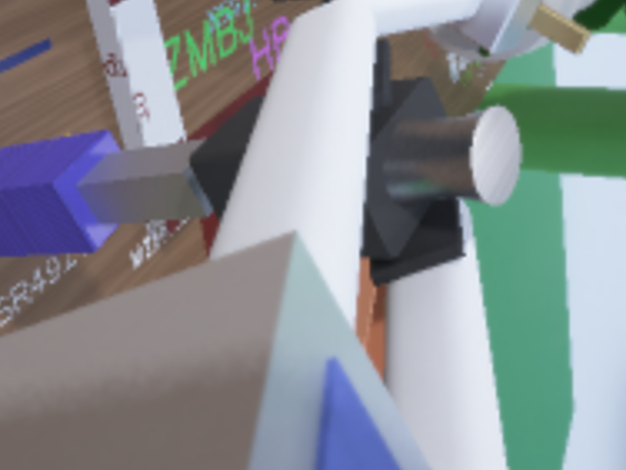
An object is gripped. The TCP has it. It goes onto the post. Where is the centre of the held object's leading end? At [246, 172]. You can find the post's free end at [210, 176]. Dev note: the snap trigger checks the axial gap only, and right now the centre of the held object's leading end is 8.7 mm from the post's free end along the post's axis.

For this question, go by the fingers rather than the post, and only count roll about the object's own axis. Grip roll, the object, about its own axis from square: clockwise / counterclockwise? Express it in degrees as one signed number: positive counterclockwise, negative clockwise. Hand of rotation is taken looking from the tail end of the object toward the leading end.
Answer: -3

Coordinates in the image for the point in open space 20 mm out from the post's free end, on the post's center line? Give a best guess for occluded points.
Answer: [298, 166]

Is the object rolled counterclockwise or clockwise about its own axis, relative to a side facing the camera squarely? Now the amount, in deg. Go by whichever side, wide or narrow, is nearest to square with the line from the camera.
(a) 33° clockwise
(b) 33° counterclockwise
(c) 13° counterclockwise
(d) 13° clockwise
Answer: b

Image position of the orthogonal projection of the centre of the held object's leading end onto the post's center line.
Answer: [246, 172]

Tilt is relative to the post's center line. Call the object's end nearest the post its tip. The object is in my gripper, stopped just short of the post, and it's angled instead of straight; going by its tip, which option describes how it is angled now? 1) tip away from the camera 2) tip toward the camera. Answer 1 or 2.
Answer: 1

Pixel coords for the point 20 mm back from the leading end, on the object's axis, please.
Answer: [334, 166]

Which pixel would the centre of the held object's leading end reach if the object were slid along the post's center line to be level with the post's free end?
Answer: [210, 177]

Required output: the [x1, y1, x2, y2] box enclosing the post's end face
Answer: [182, 137, 236, 217]

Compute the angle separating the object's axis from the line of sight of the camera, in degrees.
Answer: 44
